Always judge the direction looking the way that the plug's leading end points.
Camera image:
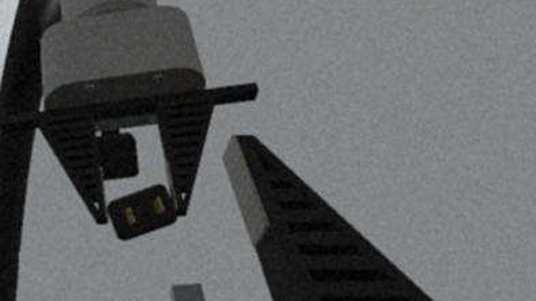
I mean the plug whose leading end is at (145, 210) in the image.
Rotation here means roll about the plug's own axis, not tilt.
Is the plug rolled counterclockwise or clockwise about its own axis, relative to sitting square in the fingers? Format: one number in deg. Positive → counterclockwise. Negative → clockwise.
-14
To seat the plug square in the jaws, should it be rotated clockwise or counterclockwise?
counterclockwise
